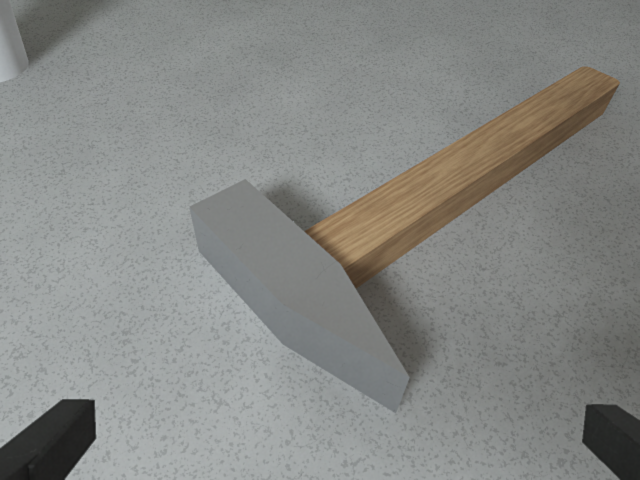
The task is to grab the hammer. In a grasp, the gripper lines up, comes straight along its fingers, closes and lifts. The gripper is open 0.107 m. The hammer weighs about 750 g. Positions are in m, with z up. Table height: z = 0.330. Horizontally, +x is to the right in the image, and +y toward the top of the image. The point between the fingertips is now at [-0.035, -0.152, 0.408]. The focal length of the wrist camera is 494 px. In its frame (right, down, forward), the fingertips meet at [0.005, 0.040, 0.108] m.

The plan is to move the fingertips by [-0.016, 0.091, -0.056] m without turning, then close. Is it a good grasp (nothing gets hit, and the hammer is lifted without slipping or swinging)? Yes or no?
No

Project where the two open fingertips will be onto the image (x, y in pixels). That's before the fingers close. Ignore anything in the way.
[161, 258] and [413, 264]

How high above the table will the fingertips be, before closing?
0.022 m
